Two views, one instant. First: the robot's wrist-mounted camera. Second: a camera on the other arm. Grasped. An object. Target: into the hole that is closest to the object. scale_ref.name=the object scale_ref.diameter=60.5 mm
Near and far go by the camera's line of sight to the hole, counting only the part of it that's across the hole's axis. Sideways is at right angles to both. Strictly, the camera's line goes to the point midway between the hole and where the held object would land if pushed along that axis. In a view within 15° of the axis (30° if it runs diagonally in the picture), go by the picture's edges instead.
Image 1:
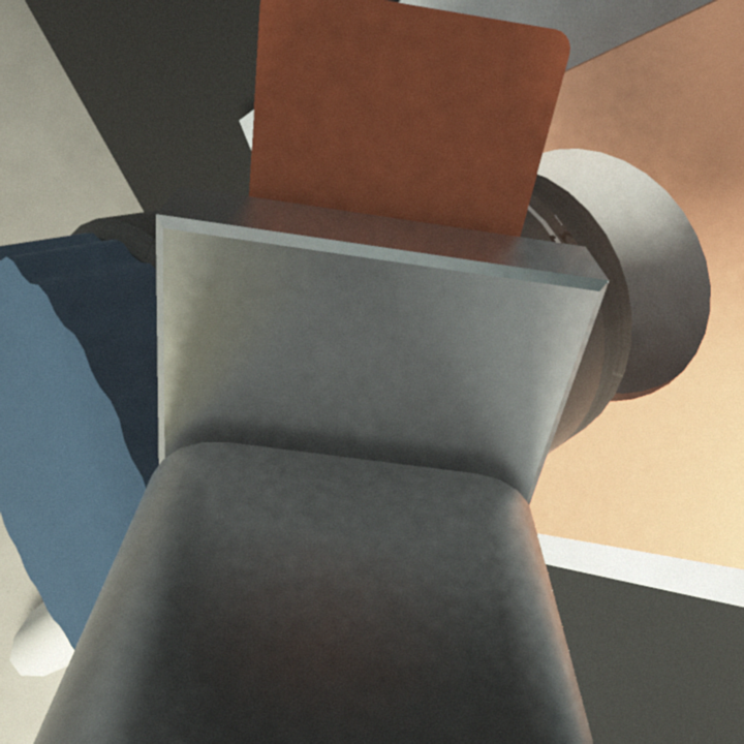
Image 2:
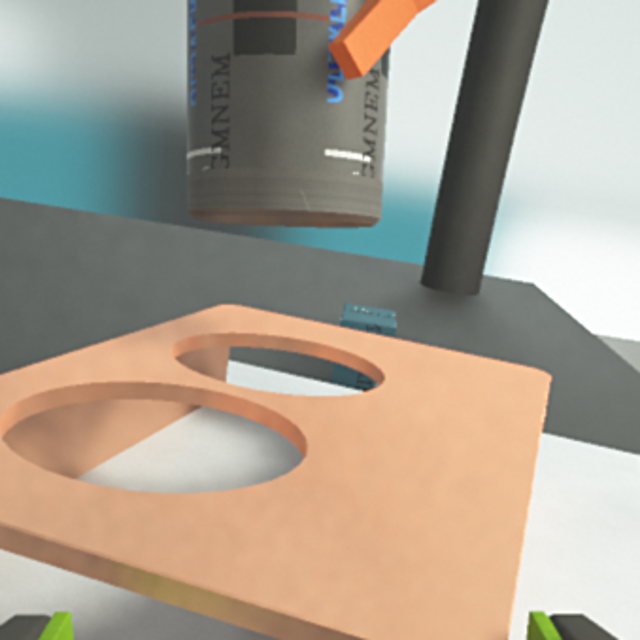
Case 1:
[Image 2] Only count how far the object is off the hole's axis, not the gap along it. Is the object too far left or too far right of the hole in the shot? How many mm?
Left, 4 mm

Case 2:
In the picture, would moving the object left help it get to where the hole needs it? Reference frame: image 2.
No

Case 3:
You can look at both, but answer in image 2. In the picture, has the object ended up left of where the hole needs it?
Yes

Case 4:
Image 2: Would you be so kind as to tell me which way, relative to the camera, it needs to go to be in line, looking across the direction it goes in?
Toward the camera

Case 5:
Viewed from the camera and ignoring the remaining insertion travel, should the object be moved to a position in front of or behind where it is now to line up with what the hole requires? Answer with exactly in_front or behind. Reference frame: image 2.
in_front

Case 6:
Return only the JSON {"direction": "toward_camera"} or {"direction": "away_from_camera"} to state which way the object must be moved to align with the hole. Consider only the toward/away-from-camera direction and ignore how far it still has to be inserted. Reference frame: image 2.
{"direction": "toward_camera"}

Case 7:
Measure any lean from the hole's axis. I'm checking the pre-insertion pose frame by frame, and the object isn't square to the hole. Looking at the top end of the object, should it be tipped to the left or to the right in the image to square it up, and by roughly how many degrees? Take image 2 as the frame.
To the right, about 5.9°

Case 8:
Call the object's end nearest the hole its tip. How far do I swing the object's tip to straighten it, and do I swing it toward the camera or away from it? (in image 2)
7.9°, away from the camera

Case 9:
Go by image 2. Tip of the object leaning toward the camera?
Yes
